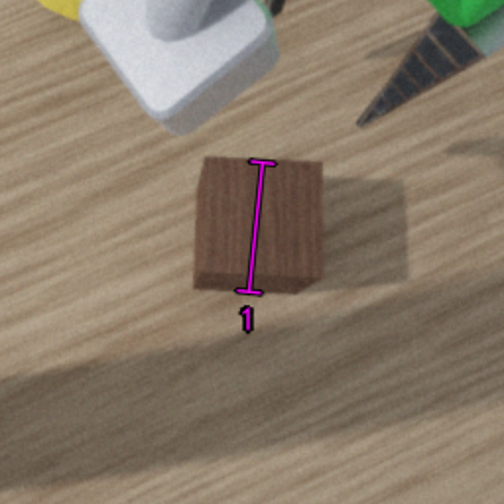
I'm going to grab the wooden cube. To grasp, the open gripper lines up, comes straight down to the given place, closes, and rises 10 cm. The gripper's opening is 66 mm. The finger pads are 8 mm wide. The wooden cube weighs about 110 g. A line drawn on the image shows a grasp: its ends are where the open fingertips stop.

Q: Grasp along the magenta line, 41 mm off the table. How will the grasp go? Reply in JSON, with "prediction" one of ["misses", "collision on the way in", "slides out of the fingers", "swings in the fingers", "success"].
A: {"prediction": "success"}
